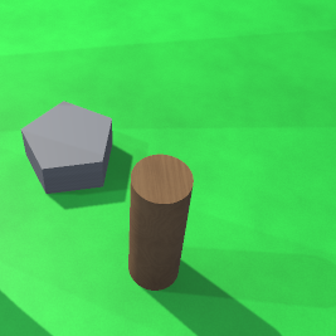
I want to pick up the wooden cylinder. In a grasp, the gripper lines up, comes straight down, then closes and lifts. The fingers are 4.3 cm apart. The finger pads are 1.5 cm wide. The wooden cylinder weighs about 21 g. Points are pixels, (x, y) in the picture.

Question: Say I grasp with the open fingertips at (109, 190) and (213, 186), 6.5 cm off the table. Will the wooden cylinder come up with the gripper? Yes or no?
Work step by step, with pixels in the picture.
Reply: Way in: clear.
The fingers overlap it by 0.8 cm from their tips.
Width at the pads: 2.4 cm
Once gripped, the pads press on it head-on.
Weight: about 21 g
Center of mass: (157, 227), 0.1 cm horizontally from the middle of where it's gripped
The pads can hold that.
Answer: Yes
